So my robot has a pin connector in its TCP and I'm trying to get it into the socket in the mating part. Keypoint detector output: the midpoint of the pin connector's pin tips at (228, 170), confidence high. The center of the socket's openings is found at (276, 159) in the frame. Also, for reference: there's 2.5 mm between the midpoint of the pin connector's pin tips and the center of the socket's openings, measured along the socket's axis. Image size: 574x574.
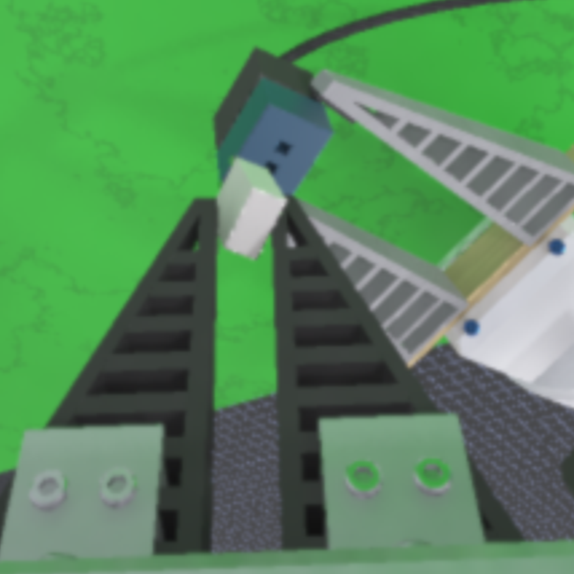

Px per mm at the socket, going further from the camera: 4.4
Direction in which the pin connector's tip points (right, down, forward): [-0.21, -0.25, 0.95]
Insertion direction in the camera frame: [-0.11, -0.46, 0.88]
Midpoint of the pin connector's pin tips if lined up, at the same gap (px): (278, 166)
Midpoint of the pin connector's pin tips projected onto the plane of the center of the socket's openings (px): (227, 163)
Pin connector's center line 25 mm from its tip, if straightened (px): (238, 253)
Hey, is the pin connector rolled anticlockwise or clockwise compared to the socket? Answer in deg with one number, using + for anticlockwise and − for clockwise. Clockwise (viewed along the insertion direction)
1
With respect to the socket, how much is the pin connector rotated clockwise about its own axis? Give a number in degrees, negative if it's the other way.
-1
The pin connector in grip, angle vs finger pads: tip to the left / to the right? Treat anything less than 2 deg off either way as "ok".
Left
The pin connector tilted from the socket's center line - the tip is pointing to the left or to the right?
Left
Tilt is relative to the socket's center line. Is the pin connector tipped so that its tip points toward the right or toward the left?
Its tip points toward the left.
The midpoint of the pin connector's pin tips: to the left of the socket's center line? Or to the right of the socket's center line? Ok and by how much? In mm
Left, 9.5 mm
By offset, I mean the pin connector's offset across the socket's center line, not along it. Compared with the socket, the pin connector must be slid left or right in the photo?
Right
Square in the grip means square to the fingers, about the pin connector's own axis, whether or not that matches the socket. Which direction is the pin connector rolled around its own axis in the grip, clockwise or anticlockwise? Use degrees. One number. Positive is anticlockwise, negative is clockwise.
-28
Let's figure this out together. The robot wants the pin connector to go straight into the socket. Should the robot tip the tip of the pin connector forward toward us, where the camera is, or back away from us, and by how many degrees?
Forward toward us, 12 degrees.
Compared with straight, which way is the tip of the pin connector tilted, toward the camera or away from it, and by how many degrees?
Away from the camera, 12°
